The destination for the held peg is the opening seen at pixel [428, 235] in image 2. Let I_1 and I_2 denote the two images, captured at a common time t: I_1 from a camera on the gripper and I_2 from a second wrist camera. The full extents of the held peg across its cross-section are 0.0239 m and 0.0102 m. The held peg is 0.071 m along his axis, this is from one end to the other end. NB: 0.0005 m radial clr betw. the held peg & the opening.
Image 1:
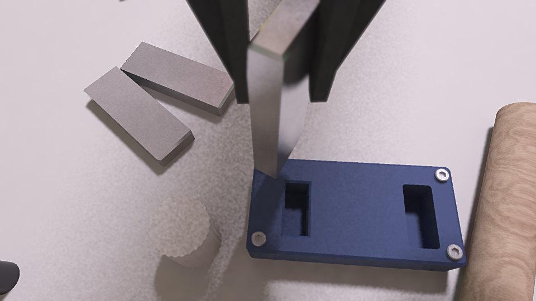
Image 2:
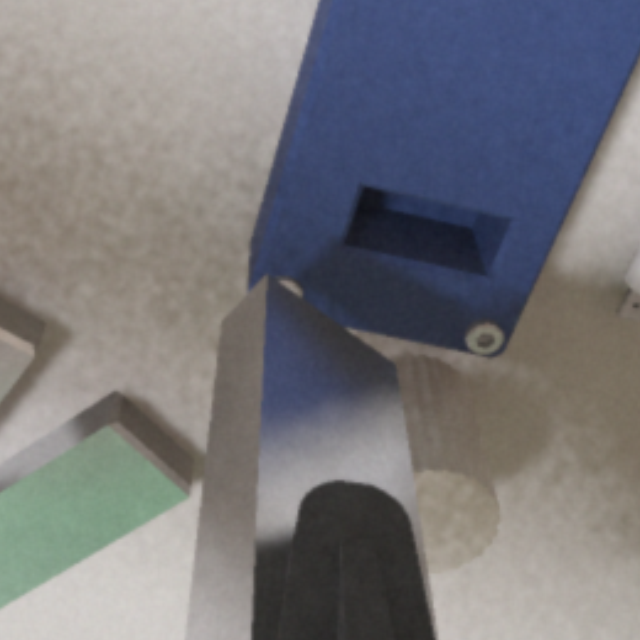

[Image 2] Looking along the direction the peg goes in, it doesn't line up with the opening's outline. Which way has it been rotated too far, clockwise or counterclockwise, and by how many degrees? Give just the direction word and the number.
clockwise 25
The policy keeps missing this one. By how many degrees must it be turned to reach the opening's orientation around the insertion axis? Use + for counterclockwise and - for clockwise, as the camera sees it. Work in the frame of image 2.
25°
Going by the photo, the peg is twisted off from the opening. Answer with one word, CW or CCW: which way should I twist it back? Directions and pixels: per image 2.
CCW
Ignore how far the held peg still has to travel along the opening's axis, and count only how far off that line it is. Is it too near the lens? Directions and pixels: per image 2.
No
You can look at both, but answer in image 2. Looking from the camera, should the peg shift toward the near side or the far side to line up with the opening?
Near side
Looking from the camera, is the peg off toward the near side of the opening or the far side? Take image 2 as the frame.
Far side
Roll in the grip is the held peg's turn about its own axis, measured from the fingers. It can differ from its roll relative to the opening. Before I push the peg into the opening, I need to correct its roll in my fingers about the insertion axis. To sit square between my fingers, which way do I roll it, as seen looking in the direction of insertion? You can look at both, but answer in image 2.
Counterclockwise
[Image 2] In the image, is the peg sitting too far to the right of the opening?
No
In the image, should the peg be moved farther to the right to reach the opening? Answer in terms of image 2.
Yes
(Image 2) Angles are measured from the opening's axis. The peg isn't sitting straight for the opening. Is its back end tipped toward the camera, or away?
Toward
